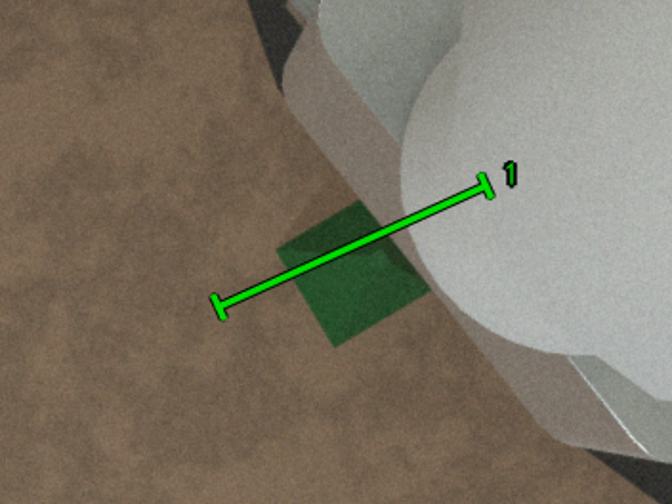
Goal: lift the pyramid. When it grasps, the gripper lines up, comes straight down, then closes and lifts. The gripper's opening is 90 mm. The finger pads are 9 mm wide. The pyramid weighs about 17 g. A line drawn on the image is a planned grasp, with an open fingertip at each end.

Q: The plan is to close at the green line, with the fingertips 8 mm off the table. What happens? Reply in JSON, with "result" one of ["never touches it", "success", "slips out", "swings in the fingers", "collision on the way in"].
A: {"result": "success"}
